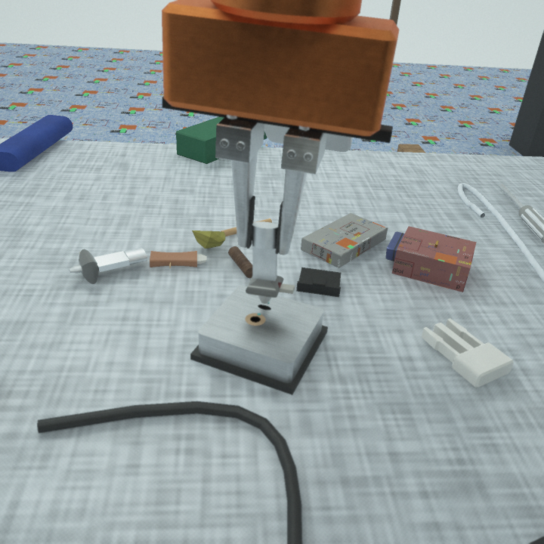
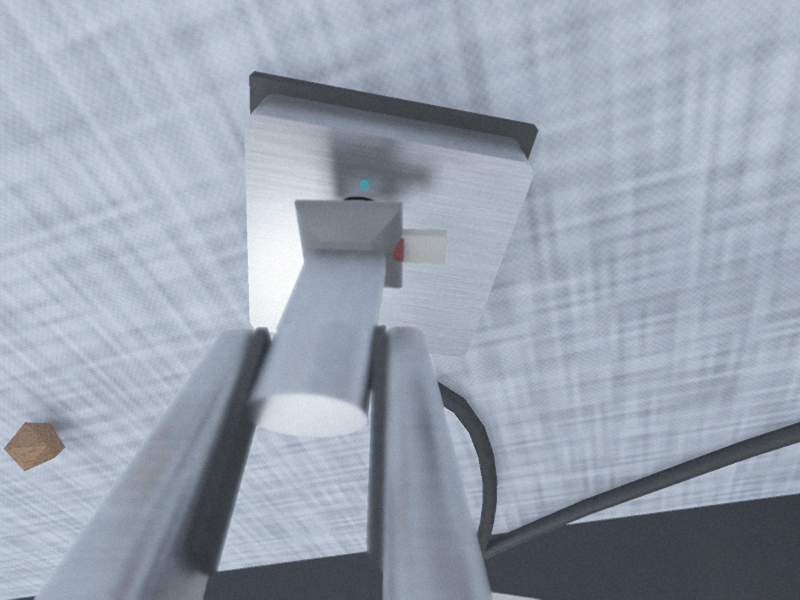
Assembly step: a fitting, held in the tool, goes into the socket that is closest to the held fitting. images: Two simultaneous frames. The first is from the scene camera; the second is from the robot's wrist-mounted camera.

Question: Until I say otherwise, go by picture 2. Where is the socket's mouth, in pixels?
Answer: (361, 206)
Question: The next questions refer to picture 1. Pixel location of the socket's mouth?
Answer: (264, 307)
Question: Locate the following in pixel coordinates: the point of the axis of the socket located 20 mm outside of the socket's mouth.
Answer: (266, 279)
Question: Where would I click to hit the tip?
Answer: (264, 302)
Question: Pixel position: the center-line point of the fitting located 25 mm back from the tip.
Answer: (264, 266)
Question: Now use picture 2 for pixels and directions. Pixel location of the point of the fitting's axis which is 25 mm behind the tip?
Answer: (340, 285)
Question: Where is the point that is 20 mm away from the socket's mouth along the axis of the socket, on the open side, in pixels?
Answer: (353, 258)
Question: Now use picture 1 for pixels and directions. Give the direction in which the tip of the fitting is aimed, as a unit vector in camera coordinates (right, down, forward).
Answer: [-0.01, 0.86, 0.52]
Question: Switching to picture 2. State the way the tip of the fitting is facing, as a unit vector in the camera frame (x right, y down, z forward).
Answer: [0.06, -0.61, 0.79]
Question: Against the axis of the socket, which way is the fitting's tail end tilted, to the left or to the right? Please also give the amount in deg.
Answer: left, 3 degrees
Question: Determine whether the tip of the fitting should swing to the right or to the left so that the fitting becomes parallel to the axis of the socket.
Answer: left
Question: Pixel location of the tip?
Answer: (360, 214)
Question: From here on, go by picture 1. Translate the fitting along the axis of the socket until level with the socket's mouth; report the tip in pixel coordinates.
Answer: (264, 307)
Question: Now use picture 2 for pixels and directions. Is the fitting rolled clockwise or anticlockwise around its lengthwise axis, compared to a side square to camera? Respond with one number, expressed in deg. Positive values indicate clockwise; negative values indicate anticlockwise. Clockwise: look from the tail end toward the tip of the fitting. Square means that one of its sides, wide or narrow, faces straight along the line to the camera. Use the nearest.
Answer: -17
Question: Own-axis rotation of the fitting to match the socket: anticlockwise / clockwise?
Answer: clockwise
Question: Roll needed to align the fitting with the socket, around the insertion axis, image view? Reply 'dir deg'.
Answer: cw 10
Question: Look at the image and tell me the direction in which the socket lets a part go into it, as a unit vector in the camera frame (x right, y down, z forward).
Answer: [0.00, -0.62, 0.79]
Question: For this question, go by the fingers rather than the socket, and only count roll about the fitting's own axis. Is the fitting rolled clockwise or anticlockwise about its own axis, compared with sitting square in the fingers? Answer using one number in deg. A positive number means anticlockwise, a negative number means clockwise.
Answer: 0
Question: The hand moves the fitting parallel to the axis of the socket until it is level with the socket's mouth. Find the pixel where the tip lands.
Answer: (361, 206)
